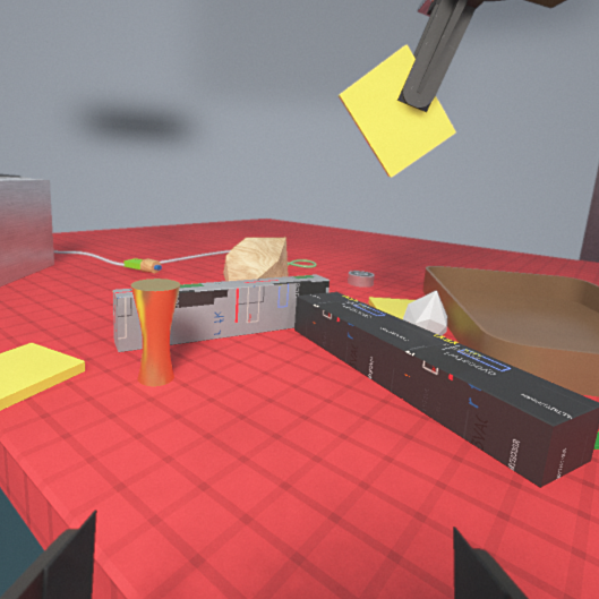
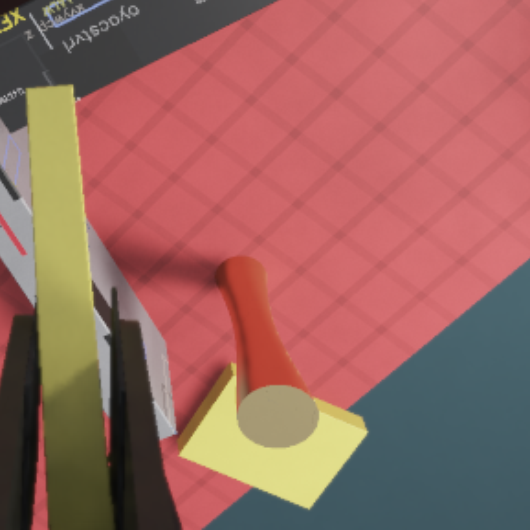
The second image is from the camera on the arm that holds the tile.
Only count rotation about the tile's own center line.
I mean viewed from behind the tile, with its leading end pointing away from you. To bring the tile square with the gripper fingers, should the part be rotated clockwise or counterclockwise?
Clockwise
